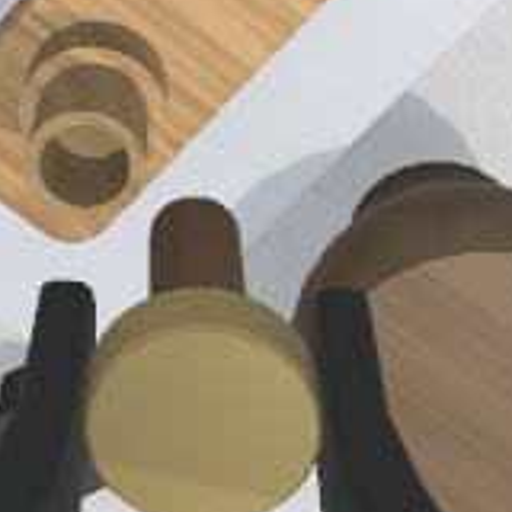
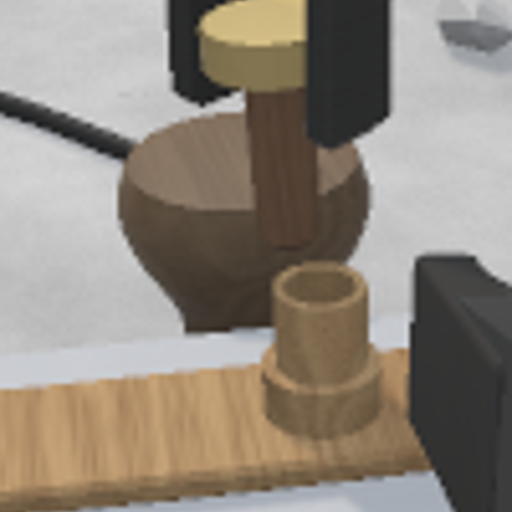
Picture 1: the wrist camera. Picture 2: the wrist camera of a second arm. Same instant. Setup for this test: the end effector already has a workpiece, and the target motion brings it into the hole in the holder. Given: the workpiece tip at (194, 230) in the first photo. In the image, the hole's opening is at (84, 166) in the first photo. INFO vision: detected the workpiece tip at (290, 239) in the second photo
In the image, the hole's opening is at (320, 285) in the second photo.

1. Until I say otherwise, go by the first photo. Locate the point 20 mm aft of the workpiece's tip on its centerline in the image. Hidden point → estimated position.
(198, 335)

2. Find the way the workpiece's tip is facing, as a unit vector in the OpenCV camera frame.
[0.05, -0.30, 0.95]

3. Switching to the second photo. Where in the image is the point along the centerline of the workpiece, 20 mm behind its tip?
(280, 114)

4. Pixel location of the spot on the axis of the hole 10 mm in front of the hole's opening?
(319, 222)

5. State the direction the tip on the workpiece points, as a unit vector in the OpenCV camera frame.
[0.11, 0.85, 0.52]

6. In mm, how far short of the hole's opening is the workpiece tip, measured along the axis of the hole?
0.3 mm

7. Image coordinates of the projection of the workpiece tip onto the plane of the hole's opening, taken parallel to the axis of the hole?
(290, 240)

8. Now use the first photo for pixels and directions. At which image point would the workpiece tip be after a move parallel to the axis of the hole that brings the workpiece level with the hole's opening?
(194, 228)

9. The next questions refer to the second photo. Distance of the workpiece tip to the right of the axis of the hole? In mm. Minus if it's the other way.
-4.1

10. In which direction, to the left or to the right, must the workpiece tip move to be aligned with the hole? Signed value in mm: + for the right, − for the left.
4.1

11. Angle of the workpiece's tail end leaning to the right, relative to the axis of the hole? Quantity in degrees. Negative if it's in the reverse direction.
-2

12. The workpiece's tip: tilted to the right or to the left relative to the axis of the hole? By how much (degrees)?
Right, 2°

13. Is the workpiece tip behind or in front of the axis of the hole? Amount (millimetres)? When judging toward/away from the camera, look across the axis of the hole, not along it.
Behind, 13.3 mm

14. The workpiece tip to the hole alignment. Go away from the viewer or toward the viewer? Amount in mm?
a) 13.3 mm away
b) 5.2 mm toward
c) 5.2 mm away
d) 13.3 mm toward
d

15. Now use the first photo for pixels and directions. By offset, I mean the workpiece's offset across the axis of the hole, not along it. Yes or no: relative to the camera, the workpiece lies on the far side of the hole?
Yes

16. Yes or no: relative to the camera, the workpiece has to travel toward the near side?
Yes
